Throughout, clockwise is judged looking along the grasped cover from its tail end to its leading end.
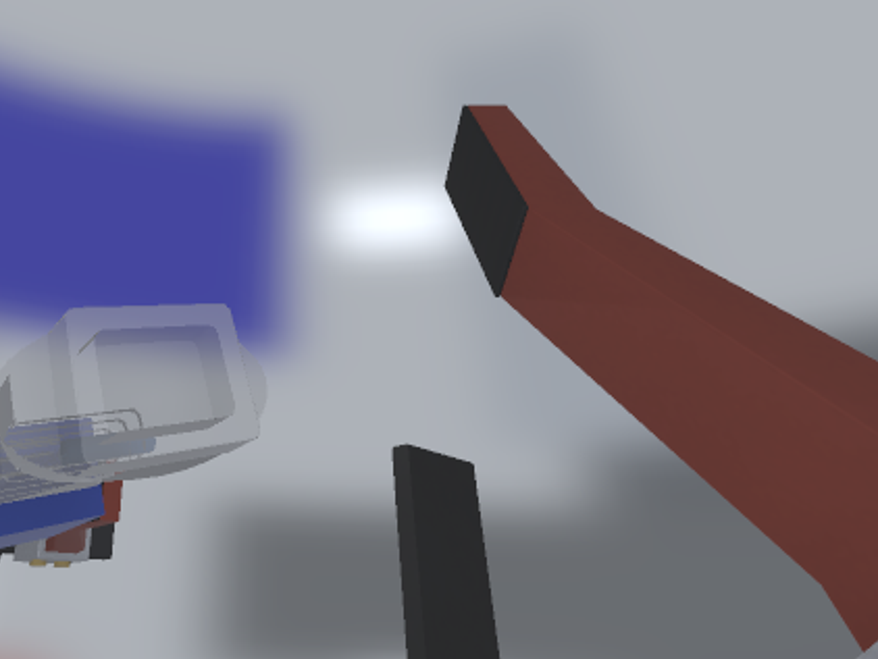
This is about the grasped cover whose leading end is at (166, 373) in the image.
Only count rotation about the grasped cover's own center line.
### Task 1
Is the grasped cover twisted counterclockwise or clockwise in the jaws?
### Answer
clockwise
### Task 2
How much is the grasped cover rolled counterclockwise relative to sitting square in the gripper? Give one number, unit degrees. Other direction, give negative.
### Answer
-13
